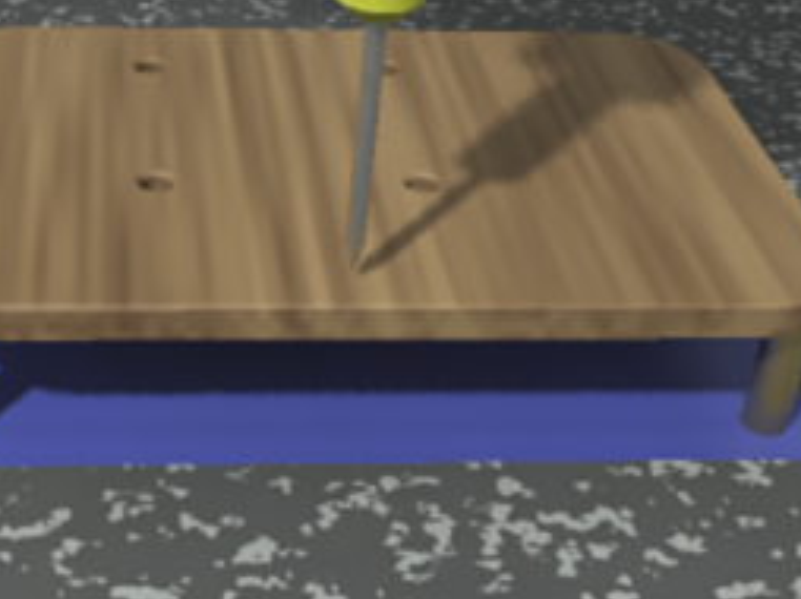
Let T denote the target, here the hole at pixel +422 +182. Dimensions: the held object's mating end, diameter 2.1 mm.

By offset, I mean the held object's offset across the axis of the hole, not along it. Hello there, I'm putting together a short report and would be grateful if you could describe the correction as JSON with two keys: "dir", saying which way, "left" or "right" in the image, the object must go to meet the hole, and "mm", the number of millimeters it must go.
{"dir": "right", "mm": 6}
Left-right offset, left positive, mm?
6 mm
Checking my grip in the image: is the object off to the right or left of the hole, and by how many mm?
Left, 6 mm
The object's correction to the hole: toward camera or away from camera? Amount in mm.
Away from camera, 22 mm.
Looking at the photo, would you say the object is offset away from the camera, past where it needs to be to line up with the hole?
No
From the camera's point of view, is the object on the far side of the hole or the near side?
The near side
